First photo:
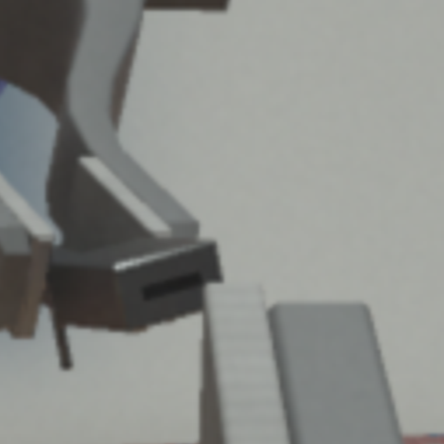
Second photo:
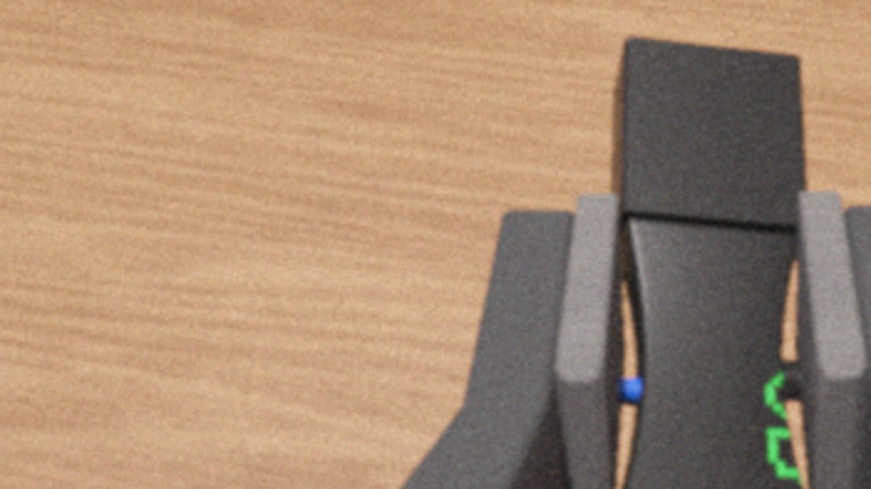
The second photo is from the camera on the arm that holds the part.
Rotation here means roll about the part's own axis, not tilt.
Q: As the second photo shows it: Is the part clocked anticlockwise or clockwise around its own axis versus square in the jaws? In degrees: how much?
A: 11.2° clockwise

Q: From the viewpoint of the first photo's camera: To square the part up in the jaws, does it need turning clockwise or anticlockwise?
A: Clockwise

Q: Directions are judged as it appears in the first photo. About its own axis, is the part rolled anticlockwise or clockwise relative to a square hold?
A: Anticlockwise

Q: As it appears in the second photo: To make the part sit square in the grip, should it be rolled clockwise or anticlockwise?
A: Anticlockwise
